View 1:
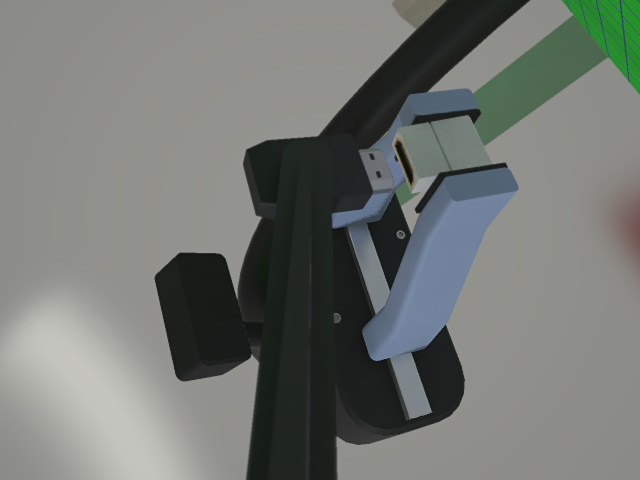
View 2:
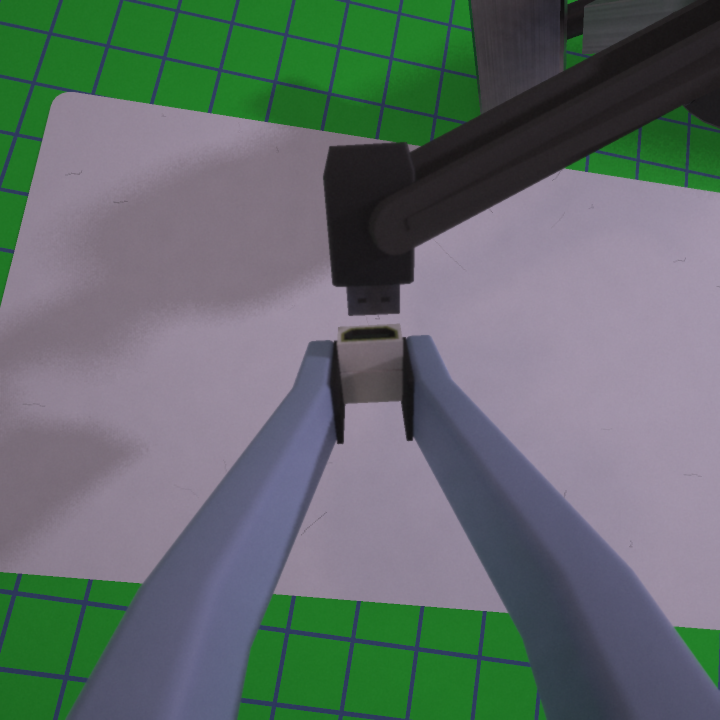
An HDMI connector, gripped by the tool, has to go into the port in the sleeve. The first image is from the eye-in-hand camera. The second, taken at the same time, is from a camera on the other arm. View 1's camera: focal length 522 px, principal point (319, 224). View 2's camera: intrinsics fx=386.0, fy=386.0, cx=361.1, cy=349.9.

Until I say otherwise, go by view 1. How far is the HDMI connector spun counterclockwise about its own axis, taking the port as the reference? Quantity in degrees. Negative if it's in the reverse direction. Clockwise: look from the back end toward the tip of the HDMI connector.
-1
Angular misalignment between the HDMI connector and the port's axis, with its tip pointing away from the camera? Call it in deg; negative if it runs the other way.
9
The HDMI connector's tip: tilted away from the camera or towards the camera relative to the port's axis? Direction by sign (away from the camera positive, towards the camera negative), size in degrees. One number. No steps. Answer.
9
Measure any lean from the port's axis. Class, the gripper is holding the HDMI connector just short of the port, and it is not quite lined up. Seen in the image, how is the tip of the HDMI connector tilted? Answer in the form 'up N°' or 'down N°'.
down 4°
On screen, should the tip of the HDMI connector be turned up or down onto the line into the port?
up
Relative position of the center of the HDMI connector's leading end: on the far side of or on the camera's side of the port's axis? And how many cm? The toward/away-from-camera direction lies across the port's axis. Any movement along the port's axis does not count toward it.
camera's side, 0.12 cm
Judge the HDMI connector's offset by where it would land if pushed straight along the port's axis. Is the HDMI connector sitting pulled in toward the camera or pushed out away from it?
Pulled in toward the camera, 1.2 mm.
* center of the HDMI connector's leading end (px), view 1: (385, 168)
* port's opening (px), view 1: (404, 160)
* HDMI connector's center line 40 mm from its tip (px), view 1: (254, 182)
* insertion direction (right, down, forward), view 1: [0.96, -0.20, 0.19]
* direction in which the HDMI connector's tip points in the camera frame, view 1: [0.93, -0.13, 0.35]
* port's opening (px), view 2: (369, 333)
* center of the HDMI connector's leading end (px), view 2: (374, 312)
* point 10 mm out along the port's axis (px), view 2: (367, 303)
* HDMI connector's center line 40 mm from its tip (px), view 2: (368, 148)
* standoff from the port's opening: 0.68 cm
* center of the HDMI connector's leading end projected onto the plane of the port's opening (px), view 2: (374, 332)
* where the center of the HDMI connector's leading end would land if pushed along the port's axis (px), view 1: (406, 164)
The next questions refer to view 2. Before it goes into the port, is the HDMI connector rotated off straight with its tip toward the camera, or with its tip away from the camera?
It's rotated with its tip toward the camera.
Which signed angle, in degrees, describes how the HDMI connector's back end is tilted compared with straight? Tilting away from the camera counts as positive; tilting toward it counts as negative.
+10°
